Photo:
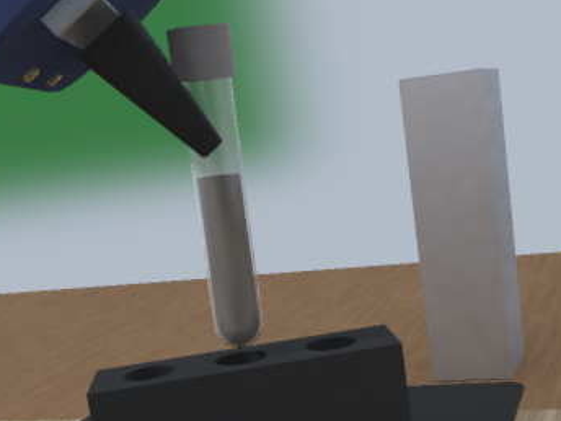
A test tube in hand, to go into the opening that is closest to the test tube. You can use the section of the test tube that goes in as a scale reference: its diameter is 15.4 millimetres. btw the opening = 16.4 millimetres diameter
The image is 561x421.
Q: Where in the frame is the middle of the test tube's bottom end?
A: [241, 346]
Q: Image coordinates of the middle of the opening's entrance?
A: [241, 358]
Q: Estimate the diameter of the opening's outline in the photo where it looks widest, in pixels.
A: 52
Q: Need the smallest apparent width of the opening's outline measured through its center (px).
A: 12
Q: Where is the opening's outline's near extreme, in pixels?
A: [242, 364]
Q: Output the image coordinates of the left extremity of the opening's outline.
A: [215, 362]
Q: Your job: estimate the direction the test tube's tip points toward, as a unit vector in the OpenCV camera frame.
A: [0.11, 0.97, 0.23]
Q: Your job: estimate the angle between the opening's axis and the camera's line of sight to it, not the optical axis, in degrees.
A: 76
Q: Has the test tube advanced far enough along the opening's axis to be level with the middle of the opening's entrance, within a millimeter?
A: no
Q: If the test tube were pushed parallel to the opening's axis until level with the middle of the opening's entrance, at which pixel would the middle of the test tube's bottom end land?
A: [243, 354]
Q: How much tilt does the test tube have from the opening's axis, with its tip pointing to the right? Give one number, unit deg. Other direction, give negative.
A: -1
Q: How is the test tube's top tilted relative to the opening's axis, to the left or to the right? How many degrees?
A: 1° right
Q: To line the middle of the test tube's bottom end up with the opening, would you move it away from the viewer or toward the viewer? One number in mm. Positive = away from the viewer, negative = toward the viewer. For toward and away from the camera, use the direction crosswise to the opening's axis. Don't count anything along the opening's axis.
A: -3.7
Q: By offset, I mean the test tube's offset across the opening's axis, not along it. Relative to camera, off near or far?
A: Far
